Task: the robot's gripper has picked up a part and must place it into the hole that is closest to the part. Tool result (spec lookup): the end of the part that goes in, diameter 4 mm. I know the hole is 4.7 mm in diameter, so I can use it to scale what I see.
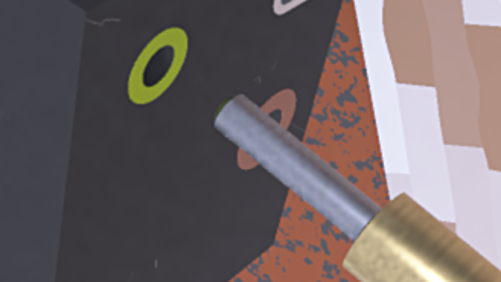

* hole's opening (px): [158, 66]
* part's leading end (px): [224, 107]
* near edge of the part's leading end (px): [220, 104]
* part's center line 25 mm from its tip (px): [433, 277]
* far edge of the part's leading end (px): [229, 110]
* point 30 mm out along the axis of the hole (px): [417, 231]
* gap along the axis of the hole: 9 mm
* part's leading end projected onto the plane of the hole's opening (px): [145, 56]
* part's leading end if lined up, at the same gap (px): [235, 115]

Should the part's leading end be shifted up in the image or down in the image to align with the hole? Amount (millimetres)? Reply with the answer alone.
0 mm

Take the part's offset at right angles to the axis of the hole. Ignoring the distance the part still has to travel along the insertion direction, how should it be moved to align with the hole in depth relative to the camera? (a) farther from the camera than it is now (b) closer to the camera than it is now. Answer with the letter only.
a

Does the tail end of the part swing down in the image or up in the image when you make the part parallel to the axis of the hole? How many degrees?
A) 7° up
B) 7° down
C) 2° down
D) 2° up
A

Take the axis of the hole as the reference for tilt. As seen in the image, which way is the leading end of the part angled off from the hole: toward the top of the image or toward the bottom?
top

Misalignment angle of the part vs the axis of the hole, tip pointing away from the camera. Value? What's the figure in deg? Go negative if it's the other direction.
-5

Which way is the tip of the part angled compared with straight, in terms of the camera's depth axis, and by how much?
Toward the camera, 5°
